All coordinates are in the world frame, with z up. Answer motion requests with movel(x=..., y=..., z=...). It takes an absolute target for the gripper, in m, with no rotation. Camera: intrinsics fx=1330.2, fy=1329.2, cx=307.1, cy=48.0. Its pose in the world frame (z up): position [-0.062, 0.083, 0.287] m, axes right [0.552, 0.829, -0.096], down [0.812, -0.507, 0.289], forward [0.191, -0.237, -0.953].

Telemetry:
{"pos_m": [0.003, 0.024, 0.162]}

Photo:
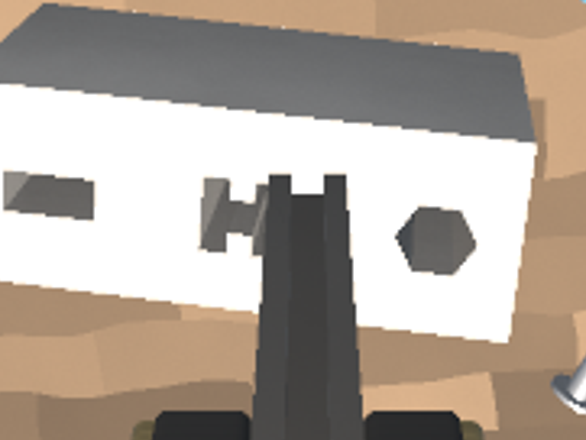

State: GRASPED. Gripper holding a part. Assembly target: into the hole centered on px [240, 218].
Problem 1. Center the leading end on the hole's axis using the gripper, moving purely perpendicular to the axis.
movel(x=-0.001, y=0.013, z=0.162)
